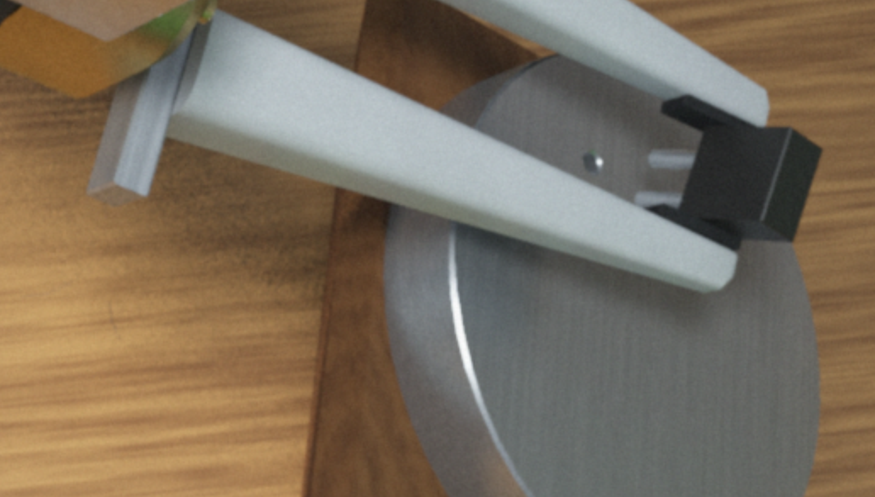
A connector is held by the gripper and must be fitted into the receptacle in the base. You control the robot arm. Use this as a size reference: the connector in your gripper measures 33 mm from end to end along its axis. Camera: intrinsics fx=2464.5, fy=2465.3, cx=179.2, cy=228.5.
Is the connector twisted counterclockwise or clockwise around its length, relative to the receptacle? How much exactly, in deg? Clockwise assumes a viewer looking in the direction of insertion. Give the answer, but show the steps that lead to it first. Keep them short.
Across its tip, its midline runs from (638, 208) to (657, 151)
Matched to the receptacle, that would run from (639, 208) to (656, 150)
So it's rolled about 2° clockwise
Answer: 2° clockwise
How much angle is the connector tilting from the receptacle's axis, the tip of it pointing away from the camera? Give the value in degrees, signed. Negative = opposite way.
9
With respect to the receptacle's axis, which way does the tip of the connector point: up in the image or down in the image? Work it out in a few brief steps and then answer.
Tip at (647, 179)
30 mm back along its center line: (780, 184)
If it were straight, that would be at (787, 134)
The difference has a component of 45.3 px down in the image
At about 6.02 px/mm, that's 45.3 / 6.02 = 7.5 mm
Its rear end leans asin(7.5 / 30) = 14° that way, so its tip points up in the image
Answer: up
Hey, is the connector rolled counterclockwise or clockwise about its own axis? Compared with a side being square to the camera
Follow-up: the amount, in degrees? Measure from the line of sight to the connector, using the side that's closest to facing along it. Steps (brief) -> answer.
Across its tip, its midline runs from (638, 208) to (657, 151)
Square to the camera, that would run from (646, 210) to (649, 148)
So it's rolled about 22° clockwise
Answer: 22° clockwise
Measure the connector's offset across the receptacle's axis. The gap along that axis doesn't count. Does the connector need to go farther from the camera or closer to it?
Closer to the camera, by 3.8 mm.
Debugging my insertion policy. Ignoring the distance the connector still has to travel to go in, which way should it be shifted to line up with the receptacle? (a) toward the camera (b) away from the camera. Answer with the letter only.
a
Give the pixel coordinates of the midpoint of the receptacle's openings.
(590, 182)
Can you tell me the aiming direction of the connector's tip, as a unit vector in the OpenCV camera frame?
[-0.58, -0.04, 0.81]
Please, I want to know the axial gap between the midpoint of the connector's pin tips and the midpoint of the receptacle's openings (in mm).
9.1
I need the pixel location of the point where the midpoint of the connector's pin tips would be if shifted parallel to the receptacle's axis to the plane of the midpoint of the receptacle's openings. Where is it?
(608, 192)
